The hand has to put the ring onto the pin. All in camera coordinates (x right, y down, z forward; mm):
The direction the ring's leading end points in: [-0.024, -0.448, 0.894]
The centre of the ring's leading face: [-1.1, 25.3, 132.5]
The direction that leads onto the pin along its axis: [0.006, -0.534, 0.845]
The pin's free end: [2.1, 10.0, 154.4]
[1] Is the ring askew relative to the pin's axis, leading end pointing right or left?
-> left
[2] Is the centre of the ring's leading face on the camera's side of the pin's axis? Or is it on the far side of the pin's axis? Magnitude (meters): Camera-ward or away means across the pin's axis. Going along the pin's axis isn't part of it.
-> 0.0013 m to the far side
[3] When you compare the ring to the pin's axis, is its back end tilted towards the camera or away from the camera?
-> towards
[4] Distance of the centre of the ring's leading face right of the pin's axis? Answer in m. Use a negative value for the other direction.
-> -0.0030
